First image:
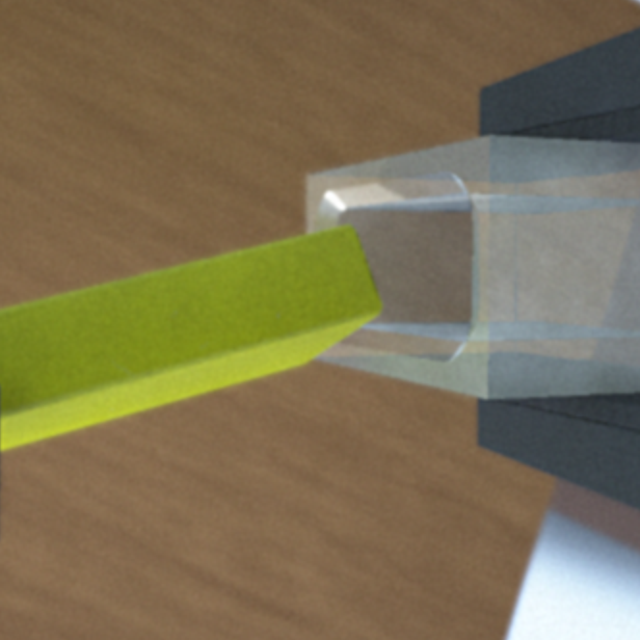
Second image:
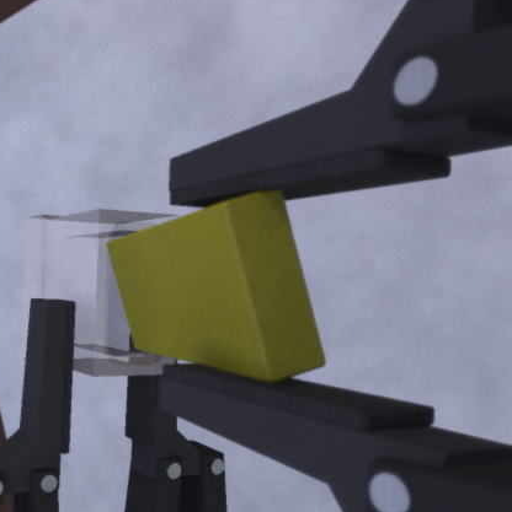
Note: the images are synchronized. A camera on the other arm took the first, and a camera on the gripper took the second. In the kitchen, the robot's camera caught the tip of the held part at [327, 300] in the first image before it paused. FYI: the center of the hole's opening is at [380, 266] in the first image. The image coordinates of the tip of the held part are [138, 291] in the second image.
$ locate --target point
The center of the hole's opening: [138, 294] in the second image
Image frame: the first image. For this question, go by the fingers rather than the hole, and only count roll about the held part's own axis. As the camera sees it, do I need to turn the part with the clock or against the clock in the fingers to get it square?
with
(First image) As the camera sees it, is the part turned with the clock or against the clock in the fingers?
against
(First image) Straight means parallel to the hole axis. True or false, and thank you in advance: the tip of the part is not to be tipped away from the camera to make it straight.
False
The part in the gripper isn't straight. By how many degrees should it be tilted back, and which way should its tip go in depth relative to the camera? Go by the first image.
2°, tip away from the camera
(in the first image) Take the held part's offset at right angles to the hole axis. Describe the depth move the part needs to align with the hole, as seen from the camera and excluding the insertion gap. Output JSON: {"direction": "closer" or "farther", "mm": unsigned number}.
{"direction": "closer", "mm": 1}
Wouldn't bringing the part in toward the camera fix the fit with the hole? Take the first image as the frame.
Yes
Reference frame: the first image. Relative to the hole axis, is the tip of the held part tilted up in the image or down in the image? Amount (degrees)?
Up, 14°
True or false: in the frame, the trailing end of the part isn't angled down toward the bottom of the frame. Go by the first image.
False
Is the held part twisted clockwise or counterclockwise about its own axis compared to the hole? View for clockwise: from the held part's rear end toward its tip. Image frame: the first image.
Counterclockwise
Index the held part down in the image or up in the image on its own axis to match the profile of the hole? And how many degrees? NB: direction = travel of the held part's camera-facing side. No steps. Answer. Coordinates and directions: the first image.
Down, 17°
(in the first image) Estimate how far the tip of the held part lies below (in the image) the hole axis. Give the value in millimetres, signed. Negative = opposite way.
4
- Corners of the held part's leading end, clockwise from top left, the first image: [284, 294], [355, 226], [383, 307], [305, 359]
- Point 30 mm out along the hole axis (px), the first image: [114, 265]
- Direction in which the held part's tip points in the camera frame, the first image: [0.93, -0.23, 0.28]
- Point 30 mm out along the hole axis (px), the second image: [215, 298]
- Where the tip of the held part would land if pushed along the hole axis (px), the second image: [125, 290]
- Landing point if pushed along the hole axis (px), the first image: [376, 300]
